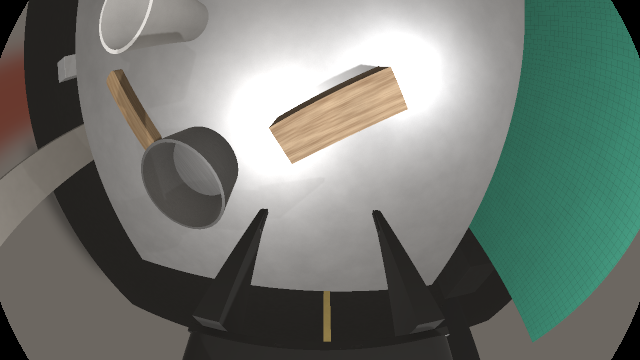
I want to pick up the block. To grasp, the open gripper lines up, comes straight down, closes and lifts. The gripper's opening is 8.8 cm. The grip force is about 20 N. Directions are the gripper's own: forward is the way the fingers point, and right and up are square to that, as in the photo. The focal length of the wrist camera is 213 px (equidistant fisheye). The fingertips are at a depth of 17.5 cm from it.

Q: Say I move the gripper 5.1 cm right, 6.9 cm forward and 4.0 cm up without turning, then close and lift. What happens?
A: A finger hits the block on the way in.

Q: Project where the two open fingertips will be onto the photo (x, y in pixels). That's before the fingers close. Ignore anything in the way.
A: [327, 137] and [408, 141]

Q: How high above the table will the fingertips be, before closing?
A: 2.3 cm

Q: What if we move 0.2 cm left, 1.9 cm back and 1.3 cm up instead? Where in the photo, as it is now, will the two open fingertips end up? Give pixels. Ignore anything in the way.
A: [258, 213] and [377, 214]

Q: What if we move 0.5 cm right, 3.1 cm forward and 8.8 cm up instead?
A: [272, 96] and [382, 99]
